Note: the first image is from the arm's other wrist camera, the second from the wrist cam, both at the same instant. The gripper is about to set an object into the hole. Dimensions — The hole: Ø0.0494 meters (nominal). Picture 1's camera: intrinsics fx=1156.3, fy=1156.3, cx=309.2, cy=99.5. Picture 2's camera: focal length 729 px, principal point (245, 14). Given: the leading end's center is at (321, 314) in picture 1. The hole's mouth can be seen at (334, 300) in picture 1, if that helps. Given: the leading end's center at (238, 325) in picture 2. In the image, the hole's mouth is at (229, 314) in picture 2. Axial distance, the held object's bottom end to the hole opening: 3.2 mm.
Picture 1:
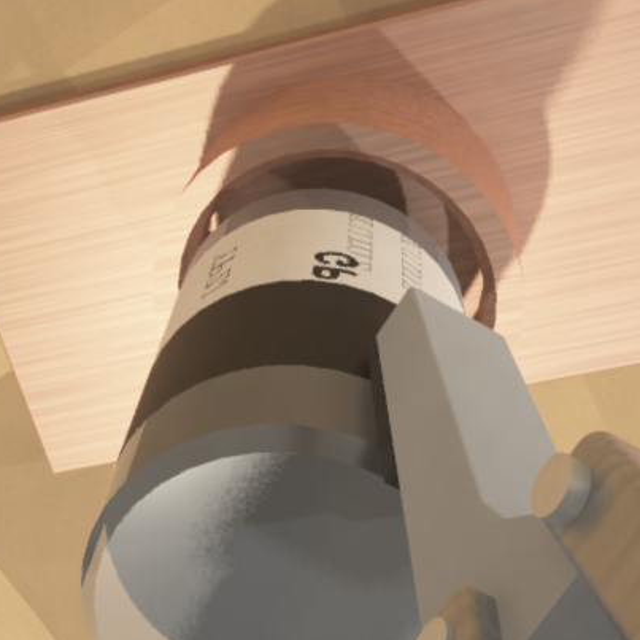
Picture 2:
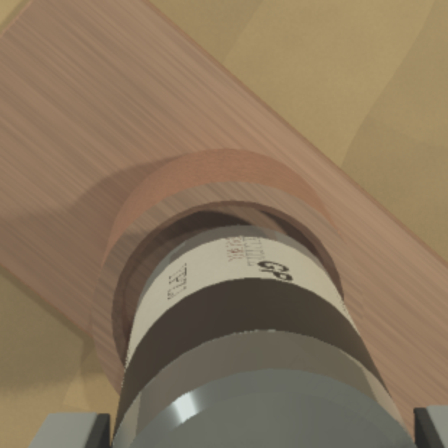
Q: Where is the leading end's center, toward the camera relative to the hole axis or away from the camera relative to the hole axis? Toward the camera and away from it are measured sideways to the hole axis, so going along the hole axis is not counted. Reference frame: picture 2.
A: Away
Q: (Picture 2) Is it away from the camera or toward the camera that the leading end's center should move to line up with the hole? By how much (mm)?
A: 1.2 mm toward
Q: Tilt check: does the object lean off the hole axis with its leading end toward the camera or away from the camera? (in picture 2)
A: Away
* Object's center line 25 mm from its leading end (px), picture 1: (312, 399)
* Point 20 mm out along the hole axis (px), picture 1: (321, 360)
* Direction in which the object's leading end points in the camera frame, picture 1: [0.07, -0.31, 0.95]
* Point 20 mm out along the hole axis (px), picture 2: (235, 362)
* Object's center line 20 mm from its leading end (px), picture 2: (245, 369)
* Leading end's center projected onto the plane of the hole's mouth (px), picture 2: (237, 318)
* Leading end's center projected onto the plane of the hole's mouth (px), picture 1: (324, 305)
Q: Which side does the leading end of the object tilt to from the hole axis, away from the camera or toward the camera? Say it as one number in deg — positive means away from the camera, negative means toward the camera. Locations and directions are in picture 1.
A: -1
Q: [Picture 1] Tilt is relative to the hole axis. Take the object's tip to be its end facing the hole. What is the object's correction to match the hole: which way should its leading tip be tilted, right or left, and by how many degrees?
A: Right, 3 degrees
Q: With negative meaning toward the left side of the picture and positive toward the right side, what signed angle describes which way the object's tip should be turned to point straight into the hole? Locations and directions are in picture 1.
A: +3°
